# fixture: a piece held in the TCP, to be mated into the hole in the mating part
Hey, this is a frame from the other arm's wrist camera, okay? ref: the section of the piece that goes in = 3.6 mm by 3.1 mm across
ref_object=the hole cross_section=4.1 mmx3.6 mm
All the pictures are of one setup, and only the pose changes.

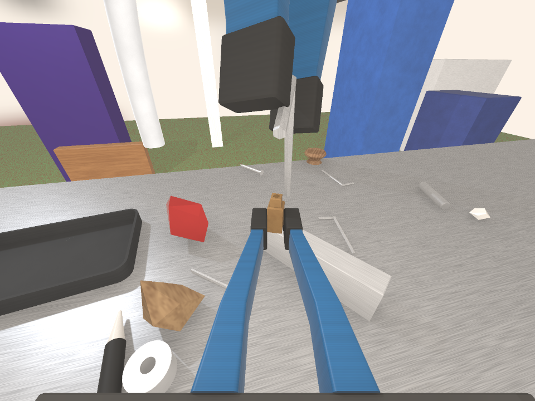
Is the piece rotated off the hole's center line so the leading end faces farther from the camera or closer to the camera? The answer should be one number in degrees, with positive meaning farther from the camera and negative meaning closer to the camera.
27
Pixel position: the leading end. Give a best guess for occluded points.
[287, 194]
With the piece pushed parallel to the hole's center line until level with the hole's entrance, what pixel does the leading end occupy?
[287, 197]

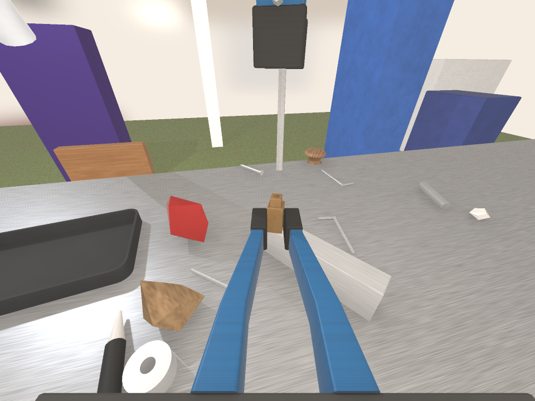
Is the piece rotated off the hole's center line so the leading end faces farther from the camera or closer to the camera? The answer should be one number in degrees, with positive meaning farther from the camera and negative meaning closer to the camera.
-7
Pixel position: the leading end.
[279, 170]
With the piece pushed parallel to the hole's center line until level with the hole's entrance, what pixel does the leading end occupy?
[278, 195]

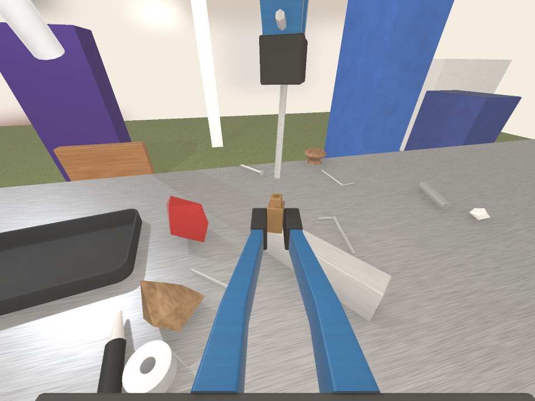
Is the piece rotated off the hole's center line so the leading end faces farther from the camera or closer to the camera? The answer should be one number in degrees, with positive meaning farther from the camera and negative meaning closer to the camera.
-15
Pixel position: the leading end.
[277, 178]
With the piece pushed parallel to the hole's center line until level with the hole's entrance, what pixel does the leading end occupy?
[276, 195]
